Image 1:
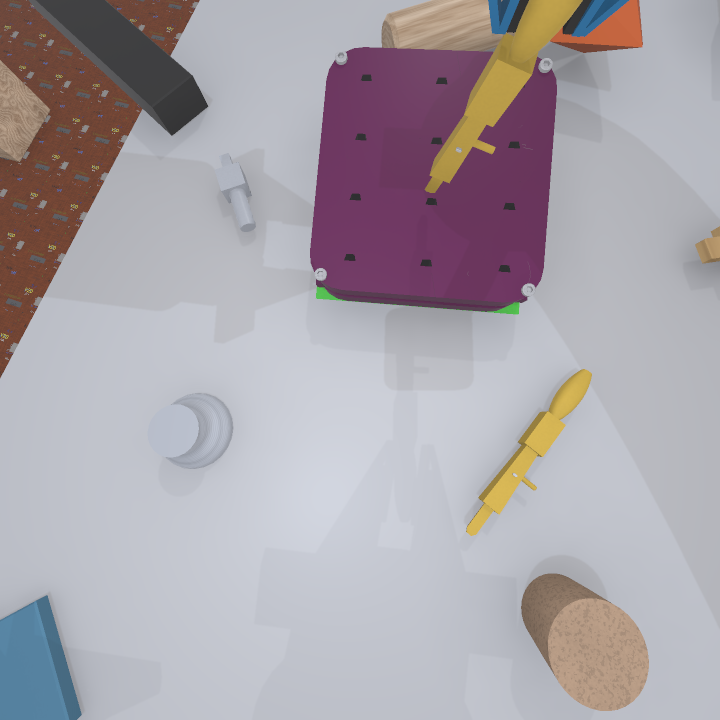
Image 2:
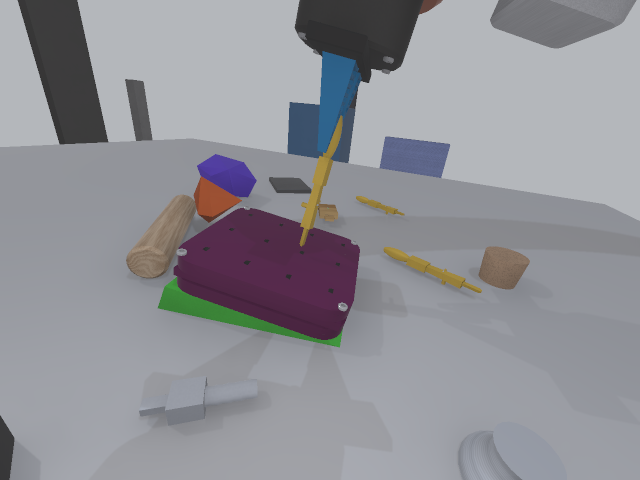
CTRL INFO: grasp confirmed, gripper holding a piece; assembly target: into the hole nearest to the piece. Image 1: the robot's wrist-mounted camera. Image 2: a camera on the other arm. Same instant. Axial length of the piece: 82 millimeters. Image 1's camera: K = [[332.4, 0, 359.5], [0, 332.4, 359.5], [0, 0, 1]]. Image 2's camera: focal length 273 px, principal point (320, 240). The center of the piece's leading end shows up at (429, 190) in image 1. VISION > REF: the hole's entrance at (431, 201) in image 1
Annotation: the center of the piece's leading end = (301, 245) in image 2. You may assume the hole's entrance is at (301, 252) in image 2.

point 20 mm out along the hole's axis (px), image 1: (441, 172)
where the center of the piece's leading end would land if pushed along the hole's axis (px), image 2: (299, 253)
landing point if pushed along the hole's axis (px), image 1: (426, 198)

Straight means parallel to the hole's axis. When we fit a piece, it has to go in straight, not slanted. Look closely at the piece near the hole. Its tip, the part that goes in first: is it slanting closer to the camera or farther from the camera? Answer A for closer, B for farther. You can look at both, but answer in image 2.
A

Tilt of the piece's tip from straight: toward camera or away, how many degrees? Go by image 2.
Toward, 11°

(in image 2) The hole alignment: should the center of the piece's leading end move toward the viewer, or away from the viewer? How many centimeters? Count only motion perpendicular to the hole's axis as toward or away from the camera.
away, 0.18 cm

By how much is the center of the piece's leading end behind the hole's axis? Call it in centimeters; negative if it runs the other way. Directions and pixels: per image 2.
-0.18

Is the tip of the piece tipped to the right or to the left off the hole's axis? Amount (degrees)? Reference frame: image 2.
left, 1°

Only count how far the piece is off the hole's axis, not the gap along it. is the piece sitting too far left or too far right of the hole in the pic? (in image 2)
too far left

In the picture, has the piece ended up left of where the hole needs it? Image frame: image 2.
Yes

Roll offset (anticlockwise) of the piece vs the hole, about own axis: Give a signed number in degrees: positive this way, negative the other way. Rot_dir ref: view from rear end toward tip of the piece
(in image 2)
-12
